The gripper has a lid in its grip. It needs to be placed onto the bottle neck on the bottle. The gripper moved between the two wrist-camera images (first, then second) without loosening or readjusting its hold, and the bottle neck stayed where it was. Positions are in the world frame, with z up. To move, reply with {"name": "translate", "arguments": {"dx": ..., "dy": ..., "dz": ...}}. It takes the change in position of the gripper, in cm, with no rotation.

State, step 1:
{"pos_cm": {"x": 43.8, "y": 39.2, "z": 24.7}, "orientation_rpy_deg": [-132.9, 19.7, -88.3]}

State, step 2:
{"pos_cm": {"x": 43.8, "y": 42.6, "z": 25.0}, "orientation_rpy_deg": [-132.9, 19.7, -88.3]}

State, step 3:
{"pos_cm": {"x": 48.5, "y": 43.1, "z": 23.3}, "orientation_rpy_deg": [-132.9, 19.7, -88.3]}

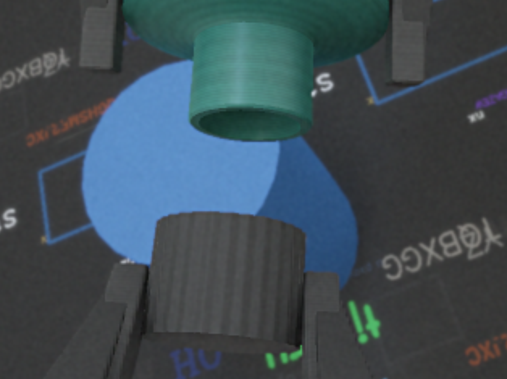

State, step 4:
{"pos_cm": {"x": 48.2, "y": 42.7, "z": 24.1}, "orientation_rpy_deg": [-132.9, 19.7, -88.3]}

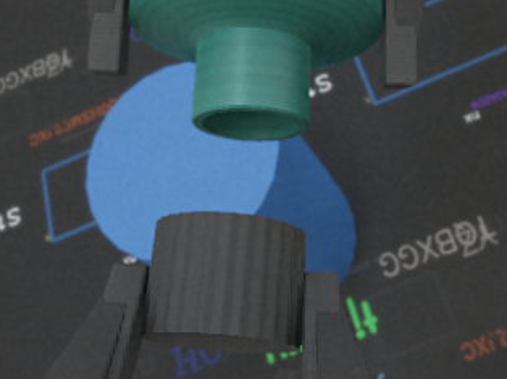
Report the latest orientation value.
[-132.9, 19.7, -88.3]

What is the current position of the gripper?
{"x": 48.2, "y": 42.7, "z": 24.1}
